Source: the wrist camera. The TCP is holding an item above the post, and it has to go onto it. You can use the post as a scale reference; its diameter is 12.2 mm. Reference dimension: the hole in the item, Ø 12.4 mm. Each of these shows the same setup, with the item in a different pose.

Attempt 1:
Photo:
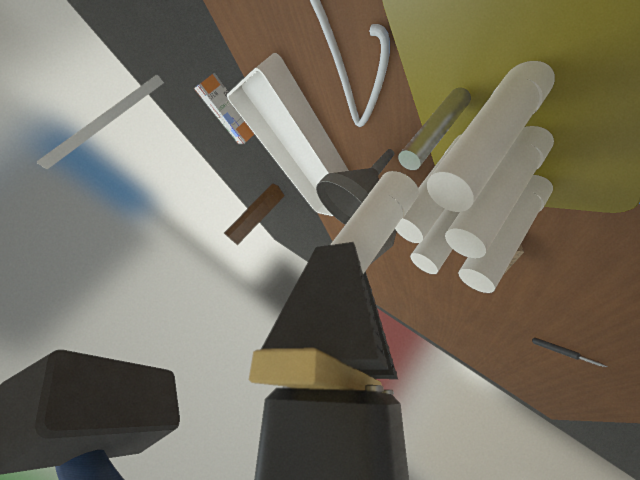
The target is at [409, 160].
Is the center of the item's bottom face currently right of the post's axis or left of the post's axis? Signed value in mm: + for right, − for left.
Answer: 4.5

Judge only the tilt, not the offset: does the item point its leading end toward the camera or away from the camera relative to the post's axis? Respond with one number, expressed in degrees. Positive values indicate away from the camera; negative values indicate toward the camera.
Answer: -0.1

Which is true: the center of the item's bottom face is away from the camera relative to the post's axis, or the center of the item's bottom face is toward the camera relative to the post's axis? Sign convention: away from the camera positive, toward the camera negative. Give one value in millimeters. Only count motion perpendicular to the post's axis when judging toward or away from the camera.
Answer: 0.6

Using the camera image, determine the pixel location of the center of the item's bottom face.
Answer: [400, 186]

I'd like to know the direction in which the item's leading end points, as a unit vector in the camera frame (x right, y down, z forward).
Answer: [0.60, -0.76, 0.25]

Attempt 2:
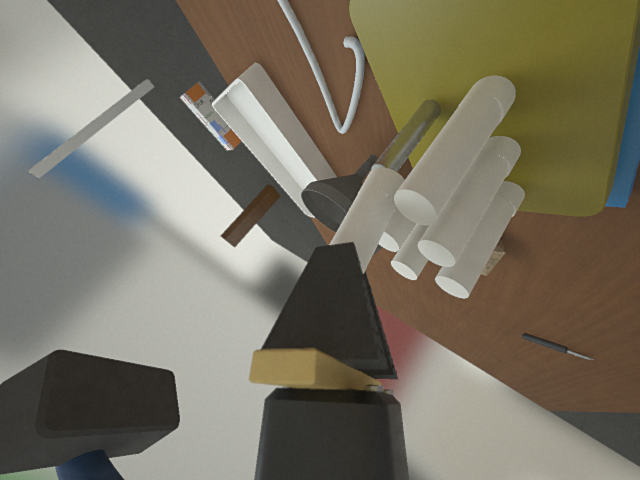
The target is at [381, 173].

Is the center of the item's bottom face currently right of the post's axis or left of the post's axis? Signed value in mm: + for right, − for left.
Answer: 4.9

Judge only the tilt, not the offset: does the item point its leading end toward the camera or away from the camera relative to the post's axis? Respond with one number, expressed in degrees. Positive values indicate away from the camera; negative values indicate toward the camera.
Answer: 3.4

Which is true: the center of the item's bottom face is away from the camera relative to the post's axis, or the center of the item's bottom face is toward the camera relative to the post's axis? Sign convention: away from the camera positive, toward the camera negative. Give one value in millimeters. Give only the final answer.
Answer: -2.8

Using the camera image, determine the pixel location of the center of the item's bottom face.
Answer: [387, 181]

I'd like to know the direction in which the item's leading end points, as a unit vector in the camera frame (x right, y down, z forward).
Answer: [0.48, -0.82, 0.32]

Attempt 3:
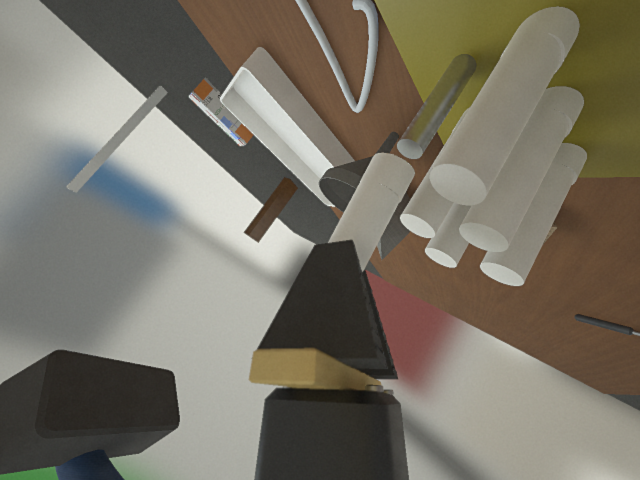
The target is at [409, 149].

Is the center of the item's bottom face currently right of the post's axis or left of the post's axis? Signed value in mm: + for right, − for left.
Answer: -1.9

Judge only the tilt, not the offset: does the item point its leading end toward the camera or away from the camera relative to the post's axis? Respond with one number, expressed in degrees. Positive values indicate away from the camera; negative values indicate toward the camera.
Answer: -8.0

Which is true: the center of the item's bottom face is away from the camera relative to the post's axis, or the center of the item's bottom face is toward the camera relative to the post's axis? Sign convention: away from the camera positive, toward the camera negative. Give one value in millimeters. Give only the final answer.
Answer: 1.0

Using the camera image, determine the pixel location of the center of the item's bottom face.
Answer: [393, 165]

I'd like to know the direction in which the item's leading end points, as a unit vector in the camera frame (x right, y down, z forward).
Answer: [0.47, -0.88, 0.04]

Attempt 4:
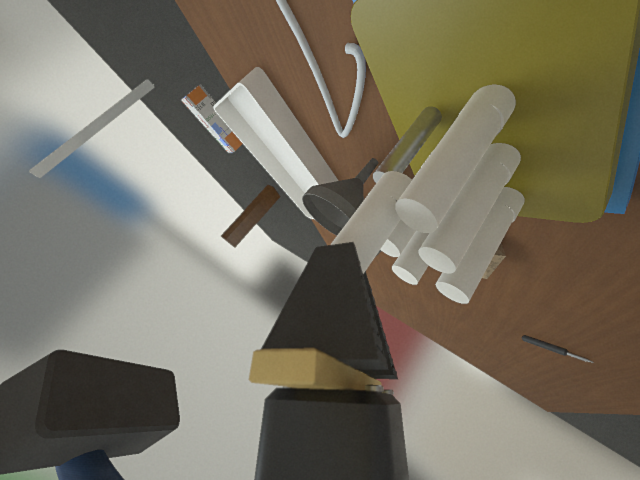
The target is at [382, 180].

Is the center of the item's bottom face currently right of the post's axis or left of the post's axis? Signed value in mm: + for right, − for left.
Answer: 8.8

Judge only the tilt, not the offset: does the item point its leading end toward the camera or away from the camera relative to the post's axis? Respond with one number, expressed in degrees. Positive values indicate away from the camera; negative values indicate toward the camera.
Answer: 0.2

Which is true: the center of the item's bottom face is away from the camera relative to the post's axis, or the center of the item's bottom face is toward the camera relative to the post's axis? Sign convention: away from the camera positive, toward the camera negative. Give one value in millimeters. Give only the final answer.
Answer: -7.1

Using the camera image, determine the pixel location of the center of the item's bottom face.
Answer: [399, 186]

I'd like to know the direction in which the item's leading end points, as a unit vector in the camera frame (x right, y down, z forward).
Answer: [0.59, -0.76, 0.26]

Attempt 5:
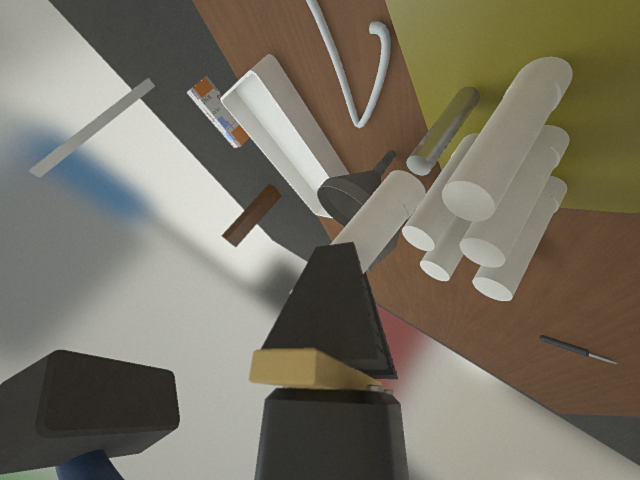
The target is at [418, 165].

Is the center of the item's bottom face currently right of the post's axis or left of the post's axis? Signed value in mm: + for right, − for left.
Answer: 1.2

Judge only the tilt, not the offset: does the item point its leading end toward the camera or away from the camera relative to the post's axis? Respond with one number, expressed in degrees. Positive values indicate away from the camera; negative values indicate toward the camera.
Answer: -4.3

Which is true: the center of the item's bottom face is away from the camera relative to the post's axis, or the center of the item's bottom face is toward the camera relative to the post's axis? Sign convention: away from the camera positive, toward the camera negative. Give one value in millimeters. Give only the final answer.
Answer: 2.3

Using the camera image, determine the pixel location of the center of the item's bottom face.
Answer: [406, 185]

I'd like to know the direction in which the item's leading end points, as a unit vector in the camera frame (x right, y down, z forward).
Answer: [0.64, -0.75, 0.17]

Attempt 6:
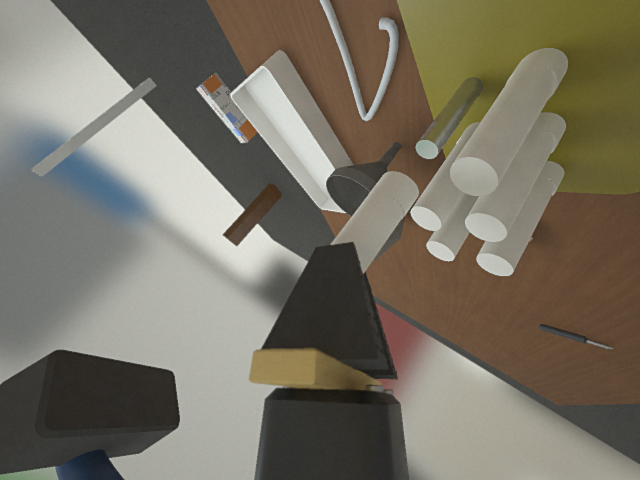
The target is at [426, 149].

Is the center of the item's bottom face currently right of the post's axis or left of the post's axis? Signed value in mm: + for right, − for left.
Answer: 0.0

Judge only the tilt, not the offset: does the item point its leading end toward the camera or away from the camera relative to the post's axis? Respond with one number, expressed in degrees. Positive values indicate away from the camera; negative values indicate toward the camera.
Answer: 0.0

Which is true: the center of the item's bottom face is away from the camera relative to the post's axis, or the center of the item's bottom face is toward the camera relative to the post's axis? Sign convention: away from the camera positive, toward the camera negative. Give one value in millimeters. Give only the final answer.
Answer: 0.0

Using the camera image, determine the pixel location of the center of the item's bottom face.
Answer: [400, 186]

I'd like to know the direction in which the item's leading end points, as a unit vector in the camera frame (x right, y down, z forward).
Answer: [0.60, -0.76, 0.25]

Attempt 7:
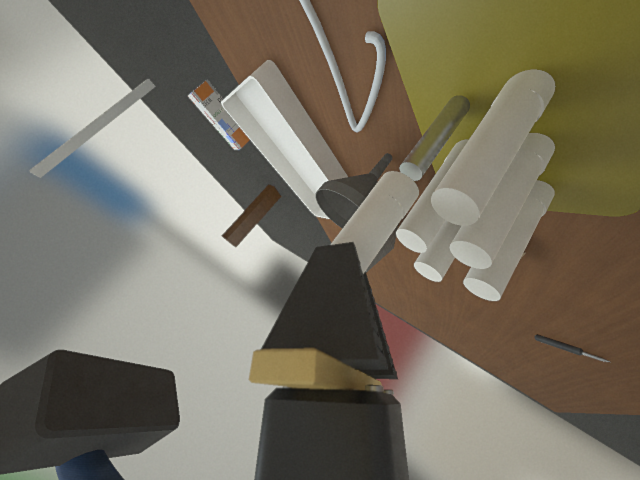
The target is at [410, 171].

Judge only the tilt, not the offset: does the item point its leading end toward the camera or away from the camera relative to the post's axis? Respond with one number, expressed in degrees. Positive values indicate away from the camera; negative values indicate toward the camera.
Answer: -0.1

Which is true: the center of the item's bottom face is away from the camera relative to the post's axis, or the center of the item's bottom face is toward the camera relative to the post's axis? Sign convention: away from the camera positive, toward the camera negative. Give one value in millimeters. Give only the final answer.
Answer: 0.1

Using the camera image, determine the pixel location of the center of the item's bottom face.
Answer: [400, 186]

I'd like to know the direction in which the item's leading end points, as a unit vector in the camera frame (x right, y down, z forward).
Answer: [0.60, -0.76, 0.25]

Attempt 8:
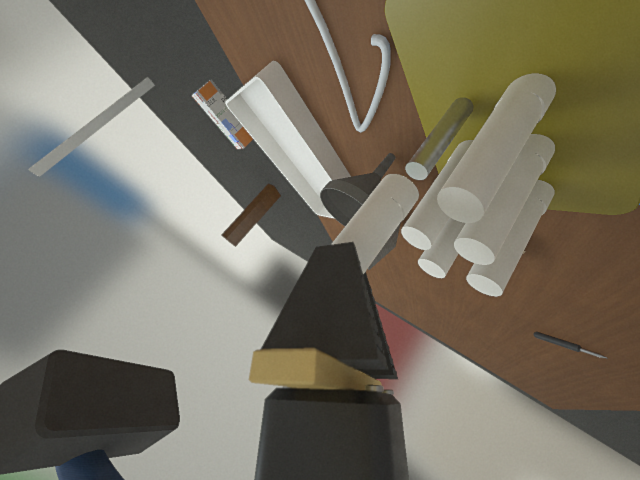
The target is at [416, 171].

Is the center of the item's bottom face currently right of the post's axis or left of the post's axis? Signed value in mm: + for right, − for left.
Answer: -1.3

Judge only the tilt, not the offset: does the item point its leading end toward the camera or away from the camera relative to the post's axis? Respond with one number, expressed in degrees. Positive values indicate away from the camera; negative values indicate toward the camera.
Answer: 1.9

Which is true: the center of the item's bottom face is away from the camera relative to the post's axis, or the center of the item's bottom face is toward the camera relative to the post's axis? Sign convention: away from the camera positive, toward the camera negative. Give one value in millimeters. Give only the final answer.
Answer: -1.7

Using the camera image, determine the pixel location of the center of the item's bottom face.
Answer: [400, 189]

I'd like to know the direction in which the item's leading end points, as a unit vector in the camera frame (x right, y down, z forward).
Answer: [0.61, -0.74, 0.28]
